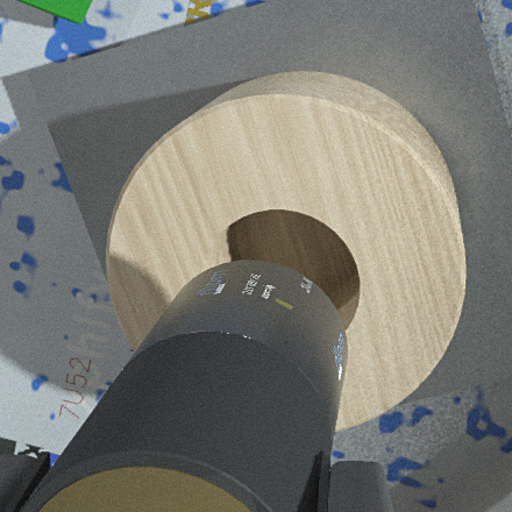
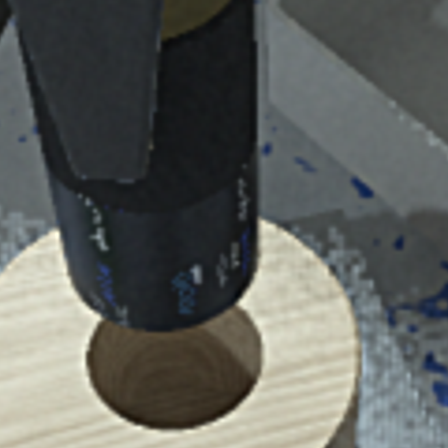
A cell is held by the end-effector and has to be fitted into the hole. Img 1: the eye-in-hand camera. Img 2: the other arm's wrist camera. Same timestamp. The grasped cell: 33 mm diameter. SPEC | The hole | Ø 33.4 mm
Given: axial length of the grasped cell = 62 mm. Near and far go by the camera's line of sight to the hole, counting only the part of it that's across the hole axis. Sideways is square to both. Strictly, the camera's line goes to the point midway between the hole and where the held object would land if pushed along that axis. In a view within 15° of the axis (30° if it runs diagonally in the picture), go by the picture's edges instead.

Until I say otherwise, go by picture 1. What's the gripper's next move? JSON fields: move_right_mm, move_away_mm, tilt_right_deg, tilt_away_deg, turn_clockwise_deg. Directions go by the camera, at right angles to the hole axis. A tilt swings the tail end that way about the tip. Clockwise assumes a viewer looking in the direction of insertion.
{"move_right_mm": 0.0, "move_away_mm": 0.1, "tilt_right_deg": 0, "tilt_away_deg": 0, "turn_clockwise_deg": 0}
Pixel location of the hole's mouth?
[280, 286]
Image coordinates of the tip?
[254, 348]
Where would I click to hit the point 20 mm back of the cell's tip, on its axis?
[230, 404]
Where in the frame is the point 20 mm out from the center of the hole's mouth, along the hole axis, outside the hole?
[264, 324]
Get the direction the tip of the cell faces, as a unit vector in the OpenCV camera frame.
[0.03, -0.23, 0.97]
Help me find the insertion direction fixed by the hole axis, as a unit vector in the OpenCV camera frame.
[0.03, -0.23, 0.97]
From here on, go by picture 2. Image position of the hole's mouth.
[175, 355]
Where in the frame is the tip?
[163, 253]
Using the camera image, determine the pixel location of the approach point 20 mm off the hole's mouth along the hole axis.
[167, 290]
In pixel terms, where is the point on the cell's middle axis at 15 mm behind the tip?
[156, 195]
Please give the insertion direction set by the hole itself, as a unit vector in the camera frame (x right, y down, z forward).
[0.01, 0.52, 0.86]
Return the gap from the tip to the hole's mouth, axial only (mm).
30
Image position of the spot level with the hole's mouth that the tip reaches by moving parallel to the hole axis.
[174, 354]
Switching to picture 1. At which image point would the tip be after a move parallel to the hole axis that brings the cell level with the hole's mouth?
[280, 286]
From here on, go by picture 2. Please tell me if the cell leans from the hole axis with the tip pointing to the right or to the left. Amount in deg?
0°
